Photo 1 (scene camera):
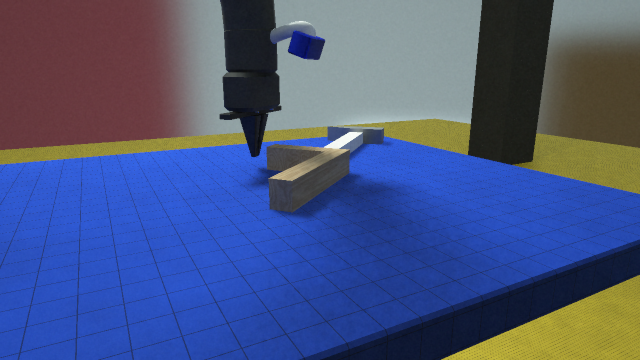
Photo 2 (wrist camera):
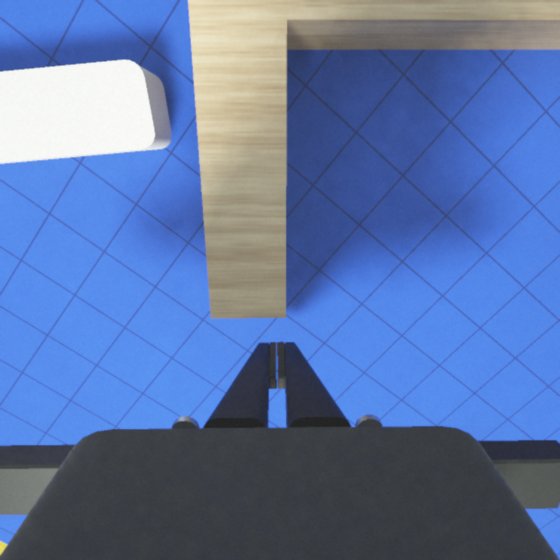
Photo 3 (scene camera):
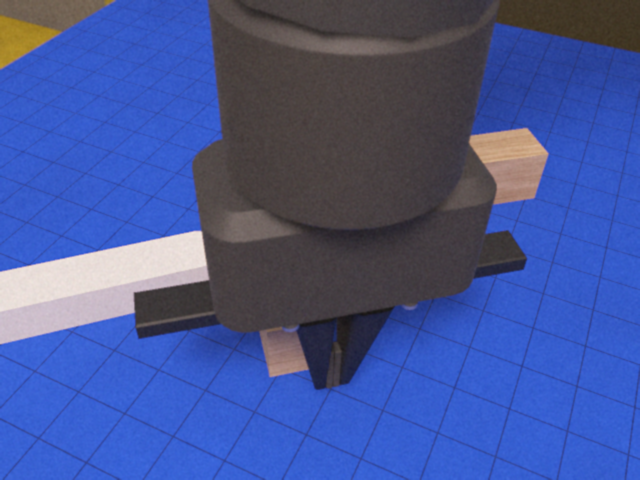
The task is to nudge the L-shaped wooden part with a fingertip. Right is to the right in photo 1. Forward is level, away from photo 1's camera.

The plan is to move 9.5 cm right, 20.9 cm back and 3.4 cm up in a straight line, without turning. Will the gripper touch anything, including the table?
No
